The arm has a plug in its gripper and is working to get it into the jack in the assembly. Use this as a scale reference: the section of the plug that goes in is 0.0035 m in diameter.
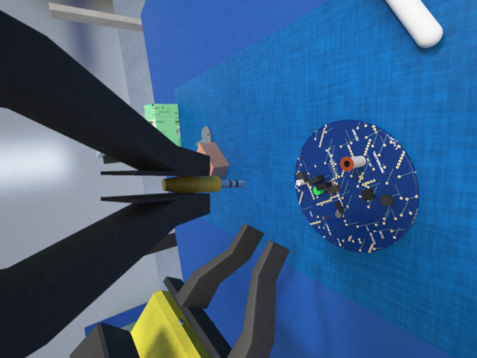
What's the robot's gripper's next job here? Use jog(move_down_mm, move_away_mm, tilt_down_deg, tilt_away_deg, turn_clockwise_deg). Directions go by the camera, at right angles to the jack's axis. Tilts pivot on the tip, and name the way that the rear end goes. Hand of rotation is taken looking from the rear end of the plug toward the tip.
jog(0.3, -0.7, 8, 4, 0)
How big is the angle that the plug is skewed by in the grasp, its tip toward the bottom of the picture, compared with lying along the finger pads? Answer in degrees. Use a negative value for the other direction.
0
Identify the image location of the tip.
(243, 183)
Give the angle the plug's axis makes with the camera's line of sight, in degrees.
53
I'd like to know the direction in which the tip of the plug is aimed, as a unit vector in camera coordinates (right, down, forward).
[0.81, 0.00, 0.58]
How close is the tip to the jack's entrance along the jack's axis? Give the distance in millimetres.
77 mm
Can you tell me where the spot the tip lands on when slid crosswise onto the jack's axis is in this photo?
(244, 184)
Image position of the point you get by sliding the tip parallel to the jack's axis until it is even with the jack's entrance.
(345, 163)
